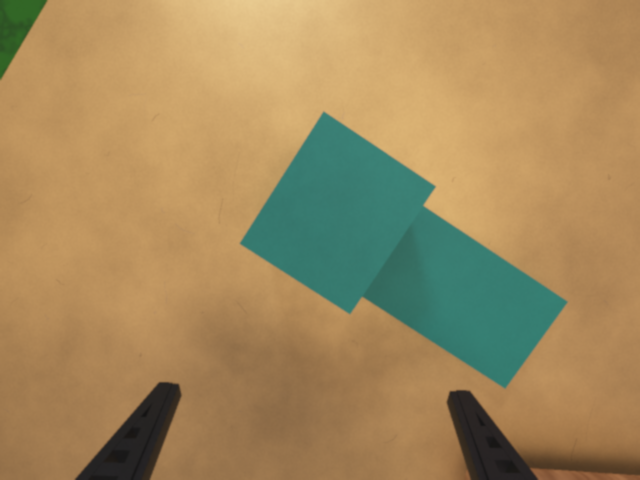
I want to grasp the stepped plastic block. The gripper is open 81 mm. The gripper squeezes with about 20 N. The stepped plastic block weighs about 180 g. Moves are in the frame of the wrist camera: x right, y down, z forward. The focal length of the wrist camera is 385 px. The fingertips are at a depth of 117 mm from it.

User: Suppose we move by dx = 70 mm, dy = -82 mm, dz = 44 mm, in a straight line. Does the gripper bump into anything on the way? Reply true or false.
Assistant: true

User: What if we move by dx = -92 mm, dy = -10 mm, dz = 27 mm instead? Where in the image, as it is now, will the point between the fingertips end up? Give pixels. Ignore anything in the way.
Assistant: (69, 336)

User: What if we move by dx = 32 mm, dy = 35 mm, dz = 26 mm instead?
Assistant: (401, 458)
